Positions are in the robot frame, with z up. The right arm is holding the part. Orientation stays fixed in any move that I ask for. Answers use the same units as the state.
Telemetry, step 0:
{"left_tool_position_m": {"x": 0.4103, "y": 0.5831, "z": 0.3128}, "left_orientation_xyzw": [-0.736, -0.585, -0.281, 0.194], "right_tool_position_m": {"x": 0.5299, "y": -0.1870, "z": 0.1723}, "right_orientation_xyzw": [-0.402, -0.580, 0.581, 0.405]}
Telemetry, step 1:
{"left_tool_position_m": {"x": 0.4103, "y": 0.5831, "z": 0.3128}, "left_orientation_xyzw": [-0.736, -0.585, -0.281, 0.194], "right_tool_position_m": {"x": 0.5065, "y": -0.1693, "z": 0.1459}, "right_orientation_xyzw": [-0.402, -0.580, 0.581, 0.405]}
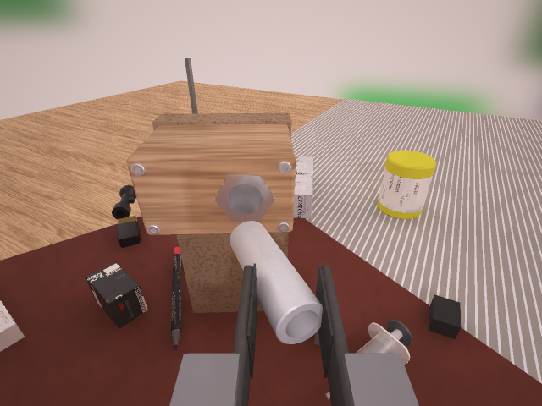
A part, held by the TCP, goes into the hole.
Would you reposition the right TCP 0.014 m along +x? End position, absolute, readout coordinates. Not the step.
{"x": 0.5205, "y": -0.1693, "z": 0.1459}

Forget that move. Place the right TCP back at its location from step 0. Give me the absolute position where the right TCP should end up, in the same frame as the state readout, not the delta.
{"x": 0.5299, "y": -0.1870, "z": 0.1723}
